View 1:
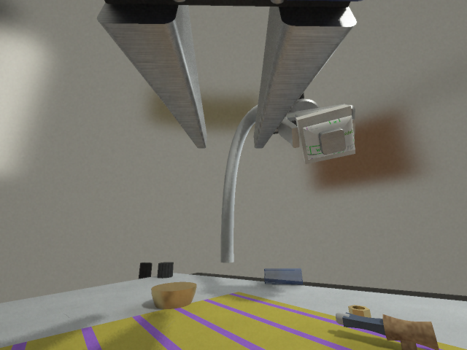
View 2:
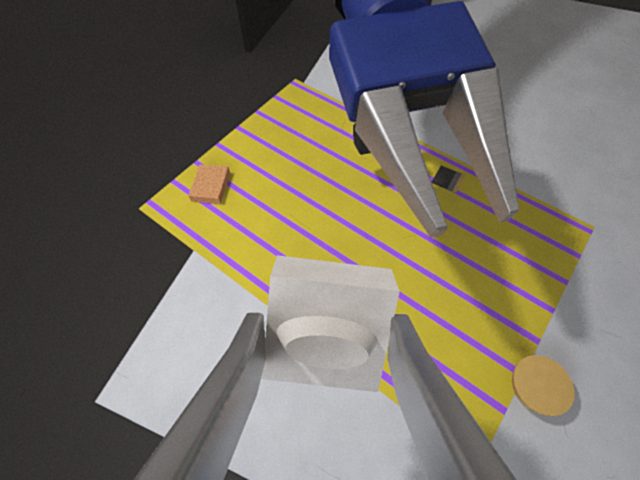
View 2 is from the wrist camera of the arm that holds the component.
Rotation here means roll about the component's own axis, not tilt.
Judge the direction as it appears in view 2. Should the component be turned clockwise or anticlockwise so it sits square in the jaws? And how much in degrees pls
7 degrees anticlockwise

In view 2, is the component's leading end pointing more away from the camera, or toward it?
Away

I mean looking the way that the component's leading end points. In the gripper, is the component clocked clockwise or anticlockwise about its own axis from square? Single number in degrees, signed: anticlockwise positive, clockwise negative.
-7
